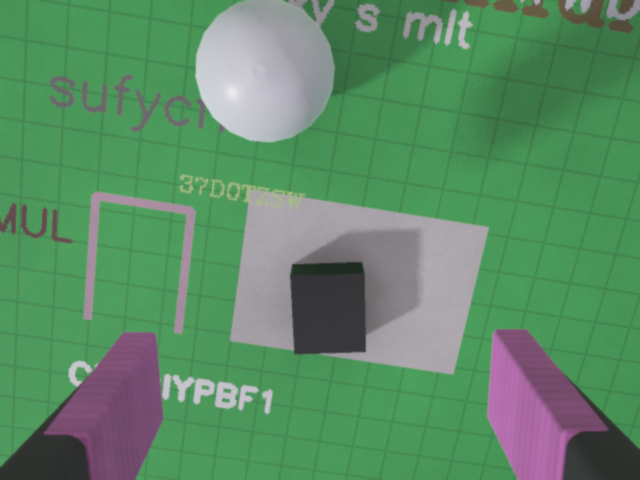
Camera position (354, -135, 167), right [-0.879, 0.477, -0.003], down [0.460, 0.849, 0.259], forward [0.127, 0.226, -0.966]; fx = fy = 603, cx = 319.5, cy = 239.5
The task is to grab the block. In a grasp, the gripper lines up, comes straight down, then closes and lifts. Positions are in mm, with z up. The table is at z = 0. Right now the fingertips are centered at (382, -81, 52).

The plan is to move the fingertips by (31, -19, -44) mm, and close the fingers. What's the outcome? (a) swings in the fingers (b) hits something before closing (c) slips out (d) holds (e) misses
b

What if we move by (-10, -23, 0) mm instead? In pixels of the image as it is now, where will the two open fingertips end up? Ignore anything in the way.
(138, 263) and (485, 260)
